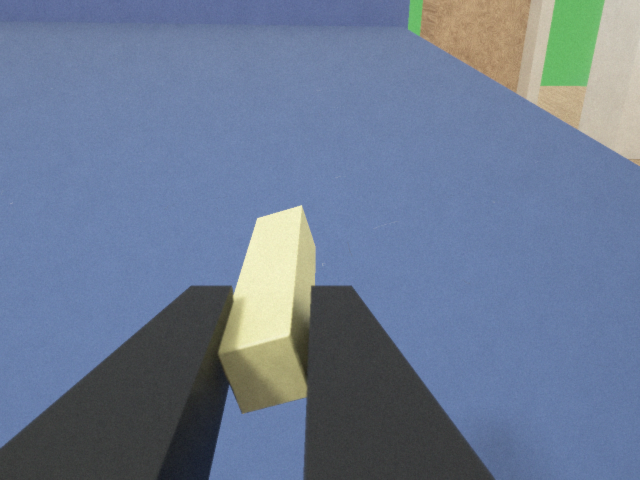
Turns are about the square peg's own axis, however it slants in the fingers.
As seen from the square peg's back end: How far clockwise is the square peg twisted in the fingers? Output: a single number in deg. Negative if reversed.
-17
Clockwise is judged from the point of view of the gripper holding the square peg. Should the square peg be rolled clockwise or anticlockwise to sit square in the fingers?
Clockwise
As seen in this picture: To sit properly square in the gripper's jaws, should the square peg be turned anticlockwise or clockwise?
Clockwise
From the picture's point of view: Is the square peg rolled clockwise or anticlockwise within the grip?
Anticlockwise
